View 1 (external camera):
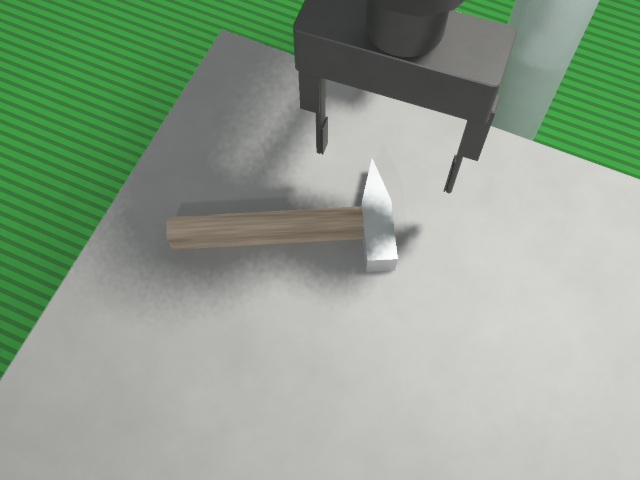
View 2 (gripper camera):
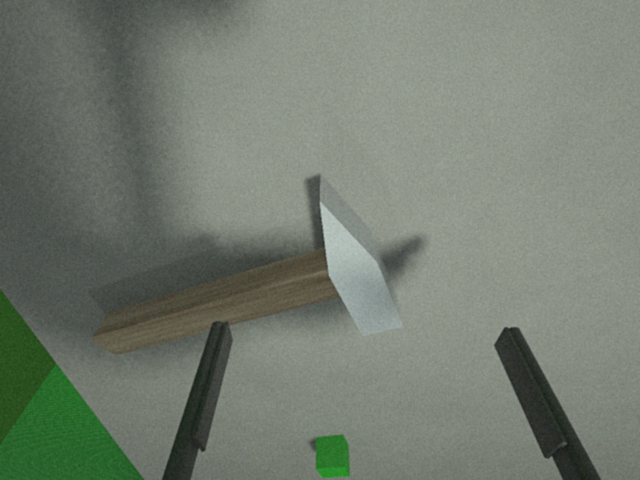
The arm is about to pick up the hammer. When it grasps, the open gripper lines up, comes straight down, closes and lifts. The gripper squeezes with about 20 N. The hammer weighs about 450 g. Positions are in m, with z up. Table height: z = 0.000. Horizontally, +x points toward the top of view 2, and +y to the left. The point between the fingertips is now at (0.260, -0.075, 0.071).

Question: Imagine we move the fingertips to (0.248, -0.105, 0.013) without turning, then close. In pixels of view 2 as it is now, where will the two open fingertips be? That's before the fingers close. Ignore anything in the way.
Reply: (313, 254) and (504, 258)

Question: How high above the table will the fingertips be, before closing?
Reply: 0.013 m

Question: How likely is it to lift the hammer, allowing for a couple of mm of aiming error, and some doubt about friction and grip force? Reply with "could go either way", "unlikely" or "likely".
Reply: likely
